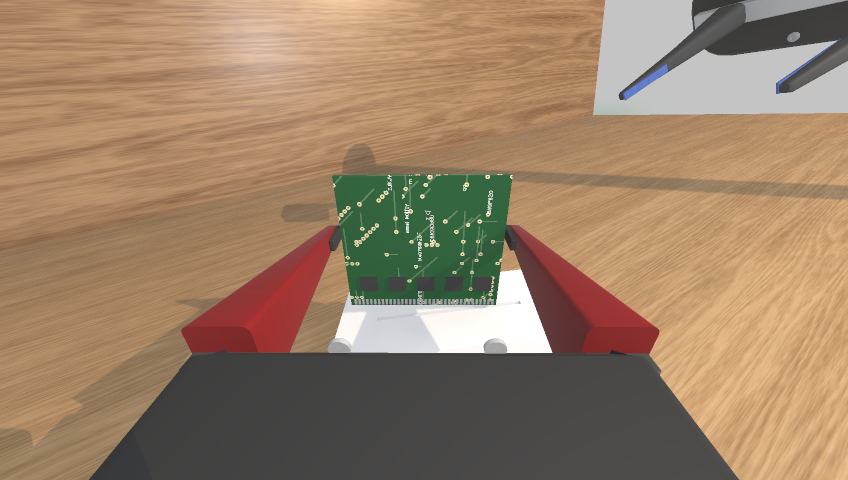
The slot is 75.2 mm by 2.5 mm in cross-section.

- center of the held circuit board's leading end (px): (423, 304)
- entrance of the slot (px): (448, 310)
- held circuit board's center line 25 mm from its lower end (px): (423, 263)
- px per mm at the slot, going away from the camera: 1.2
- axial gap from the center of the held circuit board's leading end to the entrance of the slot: 5.2 mm
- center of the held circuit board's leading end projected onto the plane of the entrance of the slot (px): (424, 312)
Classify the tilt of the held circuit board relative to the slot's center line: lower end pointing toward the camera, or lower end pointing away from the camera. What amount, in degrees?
3° away
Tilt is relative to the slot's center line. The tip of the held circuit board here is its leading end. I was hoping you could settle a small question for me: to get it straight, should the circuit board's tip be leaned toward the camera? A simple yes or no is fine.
Yes
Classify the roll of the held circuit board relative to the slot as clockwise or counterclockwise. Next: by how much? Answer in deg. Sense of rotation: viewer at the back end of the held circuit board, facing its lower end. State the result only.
3° clockwise
